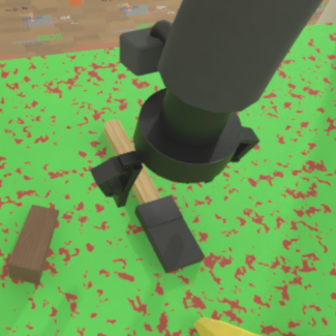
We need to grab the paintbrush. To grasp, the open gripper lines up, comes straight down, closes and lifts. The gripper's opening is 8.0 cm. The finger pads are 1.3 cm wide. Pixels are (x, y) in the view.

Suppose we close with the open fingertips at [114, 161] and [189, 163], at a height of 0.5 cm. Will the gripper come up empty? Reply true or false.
false
